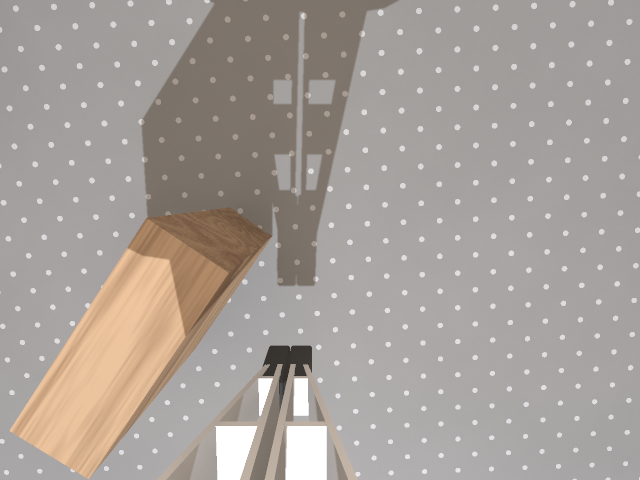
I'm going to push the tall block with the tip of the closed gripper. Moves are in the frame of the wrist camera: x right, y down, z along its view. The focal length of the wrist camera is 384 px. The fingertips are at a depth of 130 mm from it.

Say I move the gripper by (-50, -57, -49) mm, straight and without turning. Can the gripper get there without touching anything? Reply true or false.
false

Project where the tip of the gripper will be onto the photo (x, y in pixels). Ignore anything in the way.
(39, 158)

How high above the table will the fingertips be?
65 mm

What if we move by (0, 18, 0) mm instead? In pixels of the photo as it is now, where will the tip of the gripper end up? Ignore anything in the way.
(290, 410)
